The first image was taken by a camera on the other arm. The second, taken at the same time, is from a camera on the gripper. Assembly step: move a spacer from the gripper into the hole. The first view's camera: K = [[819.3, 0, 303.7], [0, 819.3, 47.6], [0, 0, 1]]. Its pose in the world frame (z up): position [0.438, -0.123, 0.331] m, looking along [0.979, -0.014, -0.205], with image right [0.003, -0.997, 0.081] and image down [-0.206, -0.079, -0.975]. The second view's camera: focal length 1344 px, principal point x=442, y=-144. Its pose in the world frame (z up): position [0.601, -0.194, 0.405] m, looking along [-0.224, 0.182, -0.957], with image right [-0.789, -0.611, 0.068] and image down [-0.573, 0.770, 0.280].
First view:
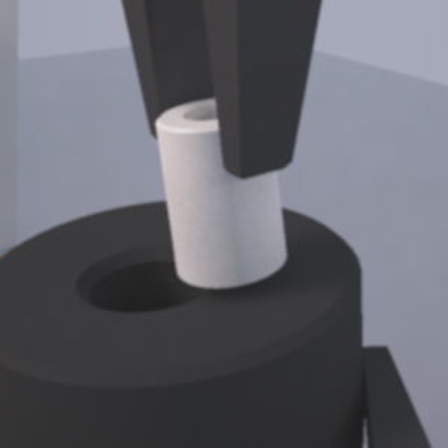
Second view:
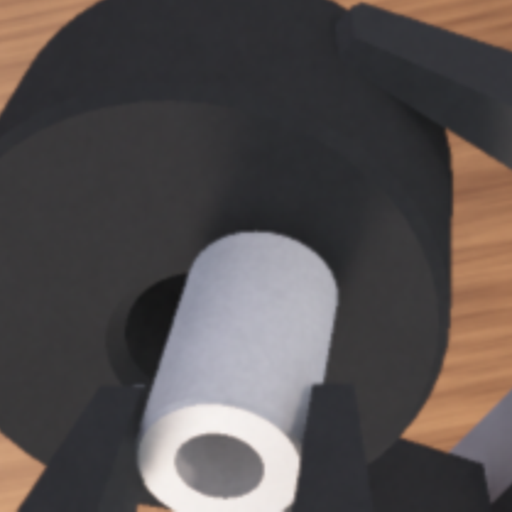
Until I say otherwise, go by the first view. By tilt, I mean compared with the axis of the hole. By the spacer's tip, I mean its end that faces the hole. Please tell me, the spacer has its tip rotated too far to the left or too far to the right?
Too far to the right.
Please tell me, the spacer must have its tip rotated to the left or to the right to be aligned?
To the left.
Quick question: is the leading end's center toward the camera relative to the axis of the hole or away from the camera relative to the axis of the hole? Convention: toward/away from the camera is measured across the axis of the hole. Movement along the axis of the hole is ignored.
Toward
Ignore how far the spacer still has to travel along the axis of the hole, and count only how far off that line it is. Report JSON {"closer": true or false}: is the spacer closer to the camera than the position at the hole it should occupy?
{"closer": true}
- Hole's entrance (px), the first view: x=150, y=276
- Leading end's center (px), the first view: x=232, y=261
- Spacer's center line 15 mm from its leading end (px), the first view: x=220, y=168
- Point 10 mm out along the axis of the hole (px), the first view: x=146, y=215
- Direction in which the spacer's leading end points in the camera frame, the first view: [0.10, 0.98, 0.19]
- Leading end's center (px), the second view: x=262, y=291
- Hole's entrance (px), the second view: x=201, y=348
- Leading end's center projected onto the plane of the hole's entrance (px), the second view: x=265, y=278
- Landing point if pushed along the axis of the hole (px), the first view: x=232, y=274
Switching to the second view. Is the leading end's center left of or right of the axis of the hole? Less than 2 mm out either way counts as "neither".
Right
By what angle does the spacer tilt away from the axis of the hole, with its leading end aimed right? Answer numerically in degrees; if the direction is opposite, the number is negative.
1
